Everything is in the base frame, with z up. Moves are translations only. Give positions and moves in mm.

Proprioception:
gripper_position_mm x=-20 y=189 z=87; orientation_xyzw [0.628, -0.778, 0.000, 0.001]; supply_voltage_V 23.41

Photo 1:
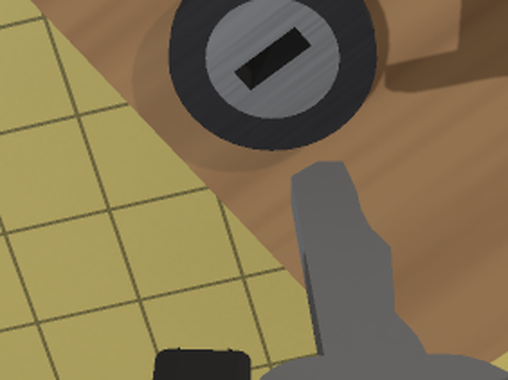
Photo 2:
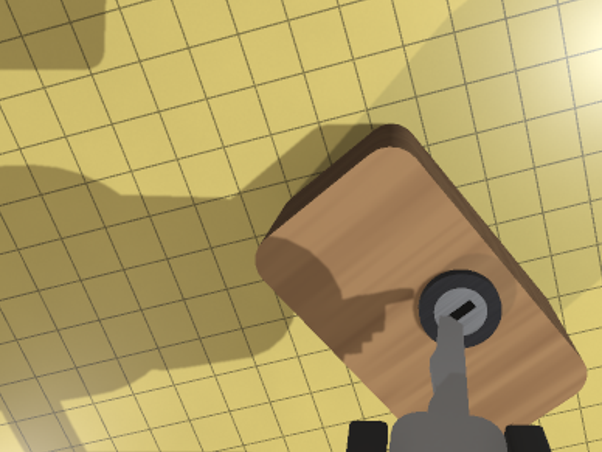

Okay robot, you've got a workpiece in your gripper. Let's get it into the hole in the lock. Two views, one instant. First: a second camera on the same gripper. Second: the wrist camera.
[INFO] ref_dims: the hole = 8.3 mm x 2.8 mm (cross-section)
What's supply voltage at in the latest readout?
23.41 V

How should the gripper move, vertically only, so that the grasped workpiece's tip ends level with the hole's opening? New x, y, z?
x=-20 y=189 z=74
